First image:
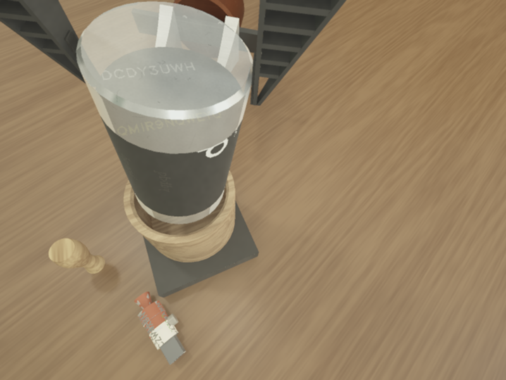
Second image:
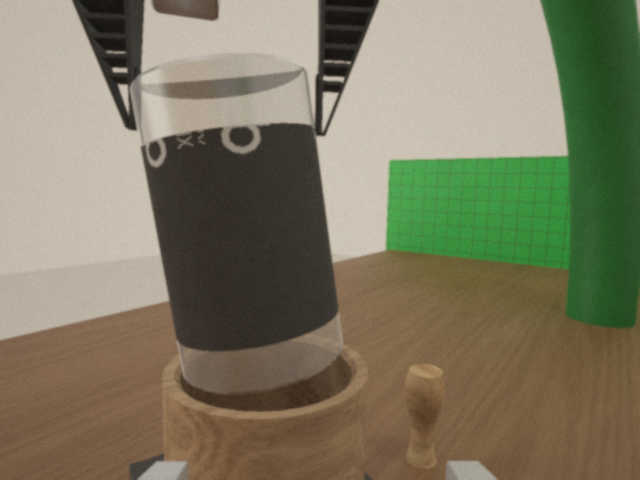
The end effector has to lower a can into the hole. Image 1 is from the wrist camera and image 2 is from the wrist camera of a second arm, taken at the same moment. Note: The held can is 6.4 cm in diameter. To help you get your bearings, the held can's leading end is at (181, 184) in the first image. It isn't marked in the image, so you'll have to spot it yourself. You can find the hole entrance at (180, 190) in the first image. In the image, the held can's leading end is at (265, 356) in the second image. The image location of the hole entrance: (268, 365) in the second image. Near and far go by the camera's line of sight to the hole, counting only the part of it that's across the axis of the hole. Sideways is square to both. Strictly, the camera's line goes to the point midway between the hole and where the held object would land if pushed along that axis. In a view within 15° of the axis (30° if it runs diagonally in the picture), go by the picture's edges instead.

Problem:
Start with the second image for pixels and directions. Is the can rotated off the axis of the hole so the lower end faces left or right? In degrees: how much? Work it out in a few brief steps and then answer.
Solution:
Lower end at (265, 356)
50 mm back along its center line: (246, 235)
If it were straight, that would be at (266, 234)
The difference has a component of 19.9 px left
At about 2.59 px/mm, that's 19.9 / 2.59 = 7.7 mm
Its upper end leans asin(7.7 / 50) = 9° that way, so its lower end points right
Answer: right, 9°
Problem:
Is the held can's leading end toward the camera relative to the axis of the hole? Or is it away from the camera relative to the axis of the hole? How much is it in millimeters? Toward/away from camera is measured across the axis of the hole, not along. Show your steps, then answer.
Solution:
The second image: lower end at (265, 356), hole at (268, 365)
The first image: lower end at (181, 184), hole at (180, 190)
Let g be the gap along the axis, d the offset away from the second image's camera, and s the offset to the right in the second image
s ≈ -1.1 mm
In the second image it looks 3.3 mm out along the axis: 0.92 g + 0.4 d = 3.3
In the first image it looks 4.0 mm out along the axis: 0.5 g - 0.76 d + 0.41 s = 4.0
Solving: g = 4.8 mm, d = -2.7 mm
Answer: toward, 2.7 mm
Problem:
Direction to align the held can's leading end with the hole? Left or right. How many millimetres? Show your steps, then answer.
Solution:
Lower end at (265, 356), hole at (268, 365)
Gap along the axis ≈ 4.8 mm
Pushed straight in, it lands at (265, 367)
Its miss has a component of 2.7 px left
Scale that way ≈ 2.46 px/mm
Offset = 2.7 / 2.46 = 1.1 mm
Answer: right, 1.1 mm
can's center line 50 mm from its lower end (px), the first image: (178, 143)
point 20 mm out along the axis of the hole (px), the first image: (175, 176)
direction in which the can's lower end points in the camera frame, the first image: [-0.21, 0.44, 0.87]
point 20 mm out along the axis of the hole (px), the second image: (268, 318)
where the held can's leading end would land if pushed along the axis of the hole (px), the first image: (182, 187)
